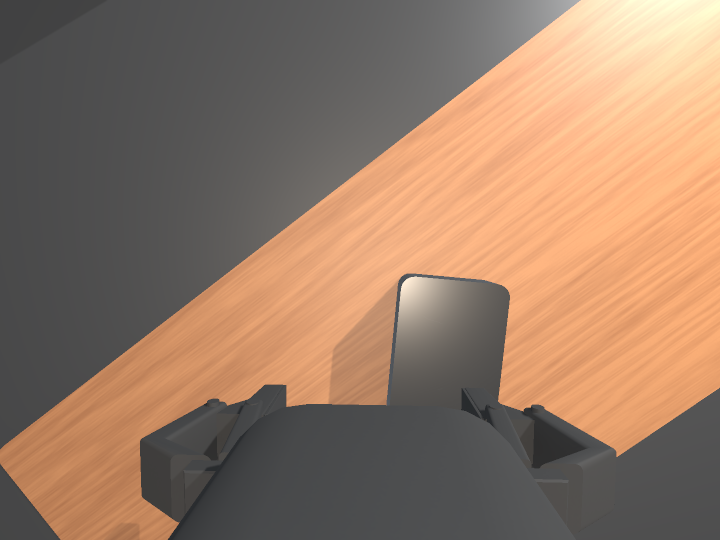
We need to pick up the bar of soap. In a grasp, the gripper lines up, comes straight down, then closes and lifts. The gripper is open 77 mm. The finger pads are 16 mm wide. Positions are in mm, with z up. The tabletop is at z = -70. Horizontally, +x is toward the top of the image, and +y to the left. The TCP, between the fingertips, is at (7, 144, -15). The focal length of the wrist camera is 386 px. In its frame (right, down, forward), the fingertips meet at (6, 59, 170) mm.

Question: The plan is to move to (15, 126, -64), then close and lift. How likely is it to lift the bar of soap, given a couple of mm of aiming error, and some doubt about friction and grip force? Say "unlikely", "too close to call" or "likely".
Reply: unlikely

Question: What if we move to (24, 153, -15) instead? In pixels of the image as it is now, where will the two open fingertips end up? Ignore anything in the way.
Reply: (265, 363) and (440, 366)

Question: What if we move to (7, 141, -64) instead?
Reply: (311, 368) and (447, 370)

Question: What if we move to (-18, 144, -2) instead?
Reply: (279, 474) and (467, 479)

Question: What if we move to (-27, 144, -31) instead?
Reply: (294, 458) and (452, 462)

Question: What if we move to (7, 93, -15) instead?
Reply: (400, 404) and (579, 407)

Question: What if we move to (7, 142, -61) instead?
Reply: (308, 370) and (446, 372)

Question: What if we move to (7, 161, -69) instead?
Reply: (278, 365) and (410, 367)
